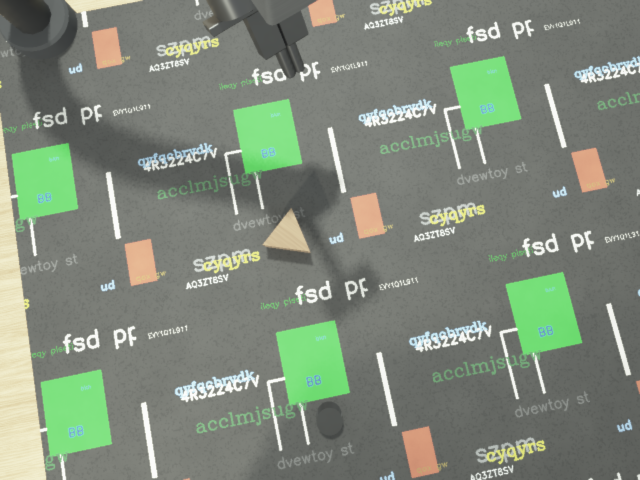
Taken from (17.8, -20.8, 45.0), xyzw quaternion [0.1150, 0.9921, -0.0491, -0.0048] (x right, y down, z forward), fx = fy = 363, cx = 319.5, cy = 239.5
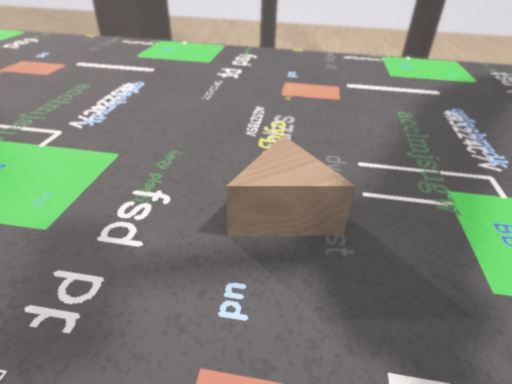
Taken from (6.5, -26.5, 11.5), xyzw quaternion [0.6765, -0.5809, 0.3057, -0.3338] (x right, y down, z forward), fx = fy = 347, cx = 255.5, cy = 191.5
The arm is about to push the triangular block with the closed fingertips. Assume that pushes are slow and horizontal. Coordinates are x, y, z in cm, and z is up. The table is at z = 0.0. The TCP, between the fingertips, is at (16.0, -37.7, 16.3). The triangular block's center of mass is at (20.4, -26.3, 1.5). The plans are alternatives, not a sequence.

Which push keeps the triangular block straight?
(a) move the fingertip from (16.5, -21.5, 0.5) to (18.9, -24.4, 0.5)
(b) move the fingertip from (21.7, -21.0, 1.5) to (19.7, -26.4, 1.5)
(a)

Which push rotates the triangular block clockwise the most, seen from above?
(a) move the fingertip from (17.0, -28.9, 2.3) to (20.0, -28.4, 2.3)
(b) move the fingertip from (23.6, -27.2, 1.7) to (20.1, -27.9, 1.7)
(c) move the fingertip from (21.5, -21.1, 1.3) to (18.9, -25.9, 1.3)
(b)
